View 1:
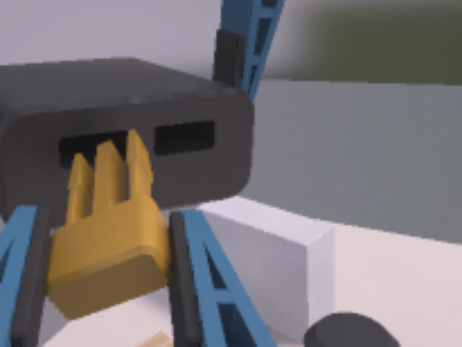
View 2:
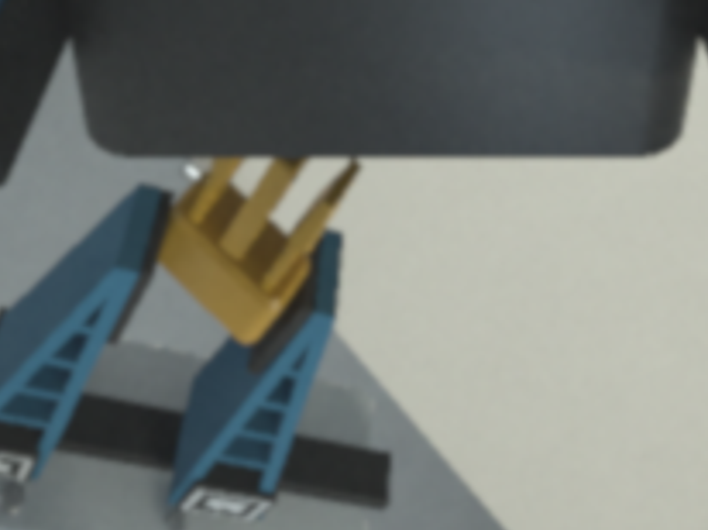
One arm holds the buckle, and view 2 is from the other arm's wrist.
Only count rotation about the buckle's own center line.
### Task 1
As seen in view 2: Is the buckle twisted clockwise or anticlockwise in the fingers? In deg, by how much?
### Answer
28.7 degrees clockwise
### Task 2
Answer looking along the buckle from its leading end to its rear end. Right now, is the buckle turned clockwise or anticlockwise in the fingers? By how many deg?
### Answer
28.7 degrees clockwise
